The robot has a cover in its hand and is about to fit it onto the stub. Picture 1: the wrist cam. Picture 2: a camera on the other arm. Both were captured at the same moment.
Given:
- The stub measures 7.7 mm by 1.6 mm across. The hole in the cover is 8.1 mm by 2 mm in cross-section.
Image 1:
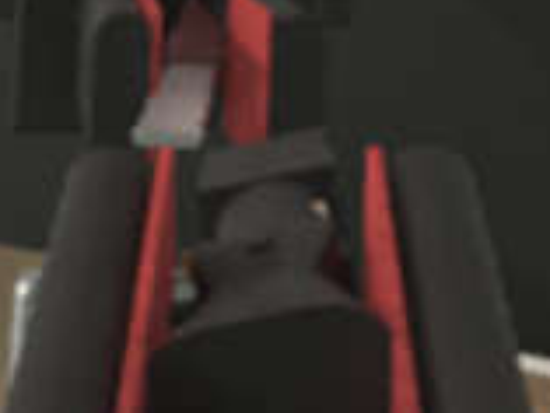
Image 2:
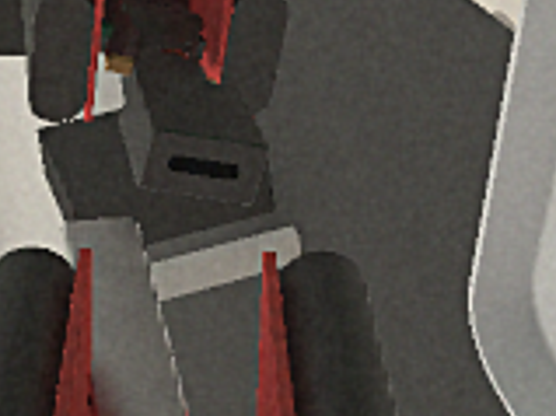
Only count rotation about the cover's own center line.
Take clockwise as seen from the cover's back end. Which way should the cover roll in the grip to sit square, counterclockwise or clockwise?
Clockwise
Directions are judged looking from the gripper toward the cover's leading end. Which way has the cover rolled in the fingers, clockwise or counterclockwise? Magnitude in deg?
12° counterclockwise
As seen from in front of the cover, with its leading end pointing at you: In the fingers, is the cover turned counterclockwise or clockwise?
Clockwise
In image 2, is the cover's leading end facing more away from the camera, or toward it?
Toward
